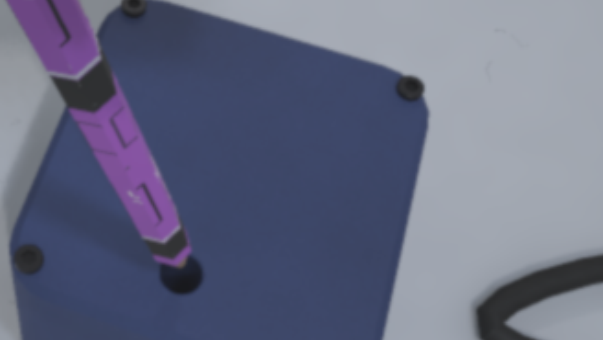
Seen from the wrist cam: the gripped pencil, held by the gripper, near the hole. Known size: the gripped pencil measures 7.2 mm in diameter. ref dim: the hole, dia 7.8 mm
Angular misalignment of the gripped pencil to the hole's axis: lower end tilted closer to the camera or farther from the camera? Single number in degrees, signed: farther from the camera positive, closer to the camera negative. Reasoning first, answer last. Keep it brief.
Lower end at [181, 266]
50 mm back along its center line: [118, 143]
If it were straight, that would be at [220, 132]
The difference has a component of 32.0 px closer to the camera
At about 6.52 px/mm, that's 32.0 / 6.52 = 4.9 mm
Its top leans asin(4.9 / 50) = 6° that way, so its lower end points farther from the camera
Answer: 6
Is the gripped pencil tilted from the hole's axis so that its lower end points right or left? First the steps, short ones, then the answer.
Lower end at [181, 266]
50 mm back along its center line: [118, 143]
If it were straight, that would be at [220, 132]
The difference has a component of 95.4 px left
At about 7.46 px/mm, that's 95.4 / 7.46 = 12.8 mm
Its top leans asin(12.8 / 50) = 15° that way, so its lower end points right
Answer: right
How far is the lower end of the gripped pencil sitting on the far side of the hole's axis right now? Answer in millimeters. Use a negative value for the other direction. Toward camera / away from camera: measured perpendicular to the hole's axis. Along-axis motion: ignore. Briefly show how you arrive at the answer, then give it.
Lower end at [181, 266], hole at [181, 272]
Gap along the axis ≈ 1.3 mm
Pushed straight in, it lands at [180, 268]
Its miss has a component of 3.9 px farther from the camera
Scale that way ≈ 5.18 px/mm
Offset = 3.9 / 5.18 = 0.8 mm
Answer: 0.8
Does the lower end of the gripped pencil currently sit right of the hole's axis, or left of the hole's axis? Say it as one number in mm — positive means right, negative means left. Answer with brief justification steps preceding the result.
Lower end at [181, 266], hole at [181, 272]
Gap along the axis ≈ 1.3 mm
Pushed straight in, it lands at [180, 268]
Its miss has a component of 1.5 px left
Scale that way ≈ 5.6 px/mm
Offset = 1.5 / 5.6 = 0.3 mm
Answer: -0.3
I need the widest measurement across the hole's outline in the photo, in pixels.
44
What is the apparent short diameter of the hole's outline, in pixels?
40
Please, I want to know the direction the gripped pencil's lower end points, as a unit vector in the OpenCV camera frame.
[0.27, 0.45, 0.85]
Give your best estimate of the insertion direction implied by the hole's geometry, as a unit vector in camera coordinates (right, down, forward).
[-0.01, 0.48, 0.88]
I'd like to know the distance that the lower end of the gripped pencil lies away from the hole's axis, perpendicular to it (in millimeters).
0.8
